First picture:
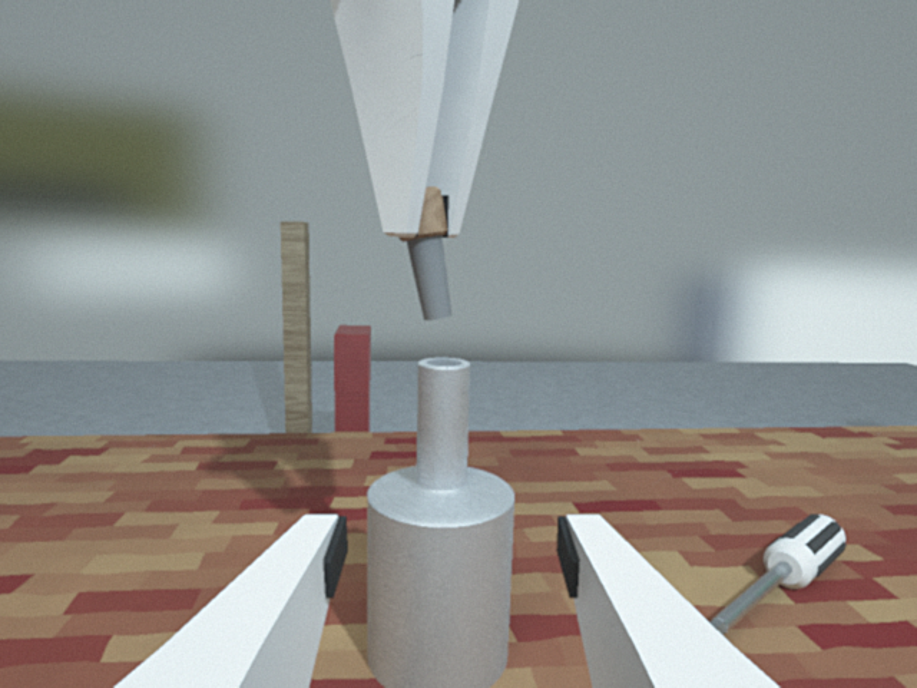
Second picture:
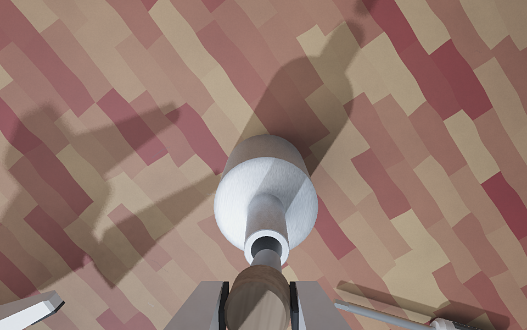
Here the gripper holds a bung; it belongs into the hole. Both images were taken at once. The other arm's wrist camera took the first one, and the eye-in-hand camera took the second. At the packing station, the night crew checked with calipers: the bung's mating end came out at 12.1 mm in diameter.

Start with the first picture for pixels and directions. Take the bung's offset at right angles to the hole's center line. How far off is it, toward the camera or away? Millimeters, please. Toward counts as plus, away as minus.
-1.6 mm
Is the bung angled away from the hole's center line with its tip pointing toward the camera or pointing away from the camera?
toward
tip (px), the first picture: x=438, y=317
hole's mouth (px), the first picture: x=444, y=362
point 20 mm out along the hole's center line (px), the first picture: x=445, y=305
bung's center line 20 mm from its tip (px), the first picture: x=428, y=260
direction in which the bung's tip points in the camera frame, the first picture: [0.17, 0.98, 0.14]
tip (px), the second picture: x=267, y=262
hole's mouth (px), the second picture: x=266, y=250
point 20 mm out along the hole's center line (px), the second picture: x=267, y=276
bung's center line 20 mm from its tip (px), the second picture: x=263, y=282
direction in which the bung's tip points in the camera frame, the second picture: [0.07, -0.07, 1.00]
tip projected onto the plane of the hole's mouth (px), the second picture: x=266, y=243
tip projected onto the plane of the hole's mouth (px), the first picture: x=437, y=361
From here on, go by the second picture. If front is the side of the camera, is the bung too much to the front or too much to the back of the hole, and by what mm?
Too much to the front, 2.9 mm.
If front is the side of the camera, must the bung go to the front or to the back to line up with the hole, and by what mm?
To the back, 2.9 mm.
